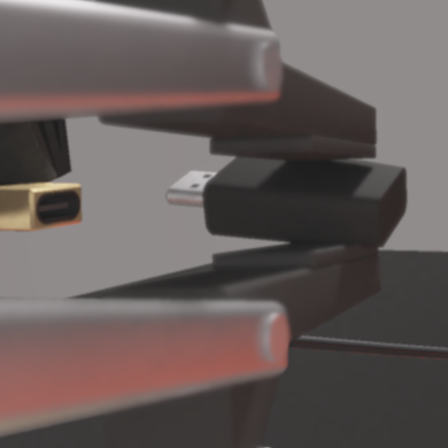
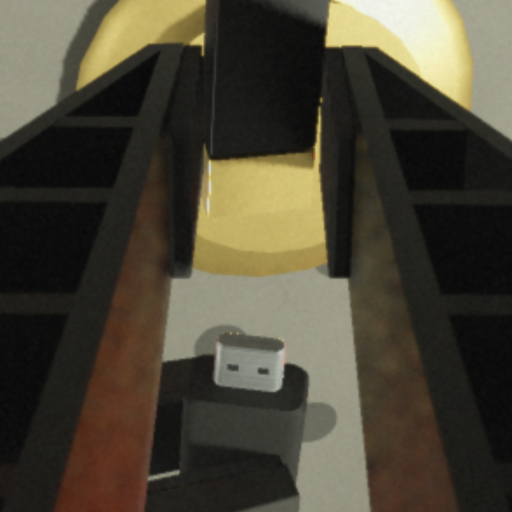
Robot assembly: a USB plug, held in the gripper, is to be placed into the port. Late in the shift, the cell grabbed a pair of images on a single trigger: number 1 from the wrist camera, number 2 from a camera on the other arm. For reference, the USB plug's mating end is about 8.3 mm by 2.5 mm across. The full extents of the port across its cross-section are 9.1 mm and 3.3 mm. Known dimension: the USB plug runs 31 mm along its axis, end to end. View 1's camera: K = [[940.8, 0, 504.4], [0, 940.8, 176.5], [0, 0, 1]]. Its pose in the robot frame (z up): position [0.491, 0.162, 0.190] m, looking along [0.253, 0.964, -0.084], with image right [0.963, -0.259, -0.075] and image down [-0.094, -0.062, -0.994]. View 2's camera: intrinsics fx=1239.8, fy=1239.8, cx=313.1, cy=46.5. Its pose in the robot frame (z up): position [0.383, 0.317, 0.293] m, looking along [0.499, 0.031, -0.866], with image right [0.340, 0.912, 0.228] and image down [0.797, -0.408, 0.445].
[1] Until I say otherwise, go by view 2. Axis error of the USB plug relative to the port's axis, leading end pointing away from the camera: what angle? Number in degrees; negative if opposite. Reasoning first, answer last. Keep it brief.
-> Leading end at (251, 342)
20 mm back along its center line: (240, 450)
If it were straight, that would be at (242, 459)
The difference has a component of 8.3 px away from the camera
At about 6.29 px/mm, that's 8.3 / 6.29 = 1.3 mm
Its tail end leans asin(1.3 / 20) = 4° that way, so its leading end points towards the camera
So: -4

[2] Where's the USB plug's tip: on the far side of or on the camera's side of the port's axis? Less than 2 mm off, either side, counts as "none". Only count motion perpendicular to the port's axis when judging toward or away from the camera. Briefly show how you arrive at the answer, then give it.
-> View 2: leading end at (251, 342), port at (253, 199)
View 1: leading end at (179, 187), port at (58, 206)
Let g be the gap along the axis, d the offset away from view 2's camera, and s the offset to the right in view 2
s ≈ 0.9 mm
In view 2 it looks 16.6 mm out along the axis: 0.79 g - 0.61 d = 16.6
In view 1 it looks -3.1 mm across the axis (down is positive): 0.93 d - 0.36 s = -3.1
Solving: g = 18.7 mm, d = -3.0 mm
So: Camera's side

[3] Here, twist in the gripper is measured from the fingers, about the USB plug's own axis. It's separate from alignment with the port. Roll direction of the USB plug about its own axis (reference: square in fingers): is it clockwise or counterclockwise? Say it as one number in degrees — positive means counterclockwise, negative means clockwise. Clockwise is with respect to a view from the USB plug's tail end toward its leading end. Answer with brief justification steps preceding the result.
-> Across its leading end, its midline runs from (216, 338) to (285, 346)
Square in the fingers, that would run from (217, 348) to (284, 335)
So it's rolled about 23° counterclockwise
So: 23

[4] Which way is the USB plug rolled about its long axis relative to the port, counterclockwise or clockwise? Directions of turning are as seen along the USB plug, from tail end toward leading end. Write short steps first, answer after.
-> Across its leading end, its midline runs from (216, 338) to (285, 346)
Matched to the port, that would run from (217, 346) to (285, 337)
So it's rolled about 19° counterclockwise
So: Counterclockwise
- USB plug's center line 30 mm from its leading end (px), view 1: (386, 205)
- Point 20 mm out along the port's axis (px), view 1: (188, 209)
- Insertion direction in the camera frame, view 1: [-0.99, -0.01, 0.16]
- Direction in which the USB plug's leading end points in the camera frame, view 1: [-0.99, -0.08, 0.15]
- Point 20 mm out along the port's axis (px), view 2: (244, 332)
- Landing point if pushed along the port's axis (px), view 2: (260, 216)
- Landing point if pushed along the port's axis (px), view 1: (58, 185)
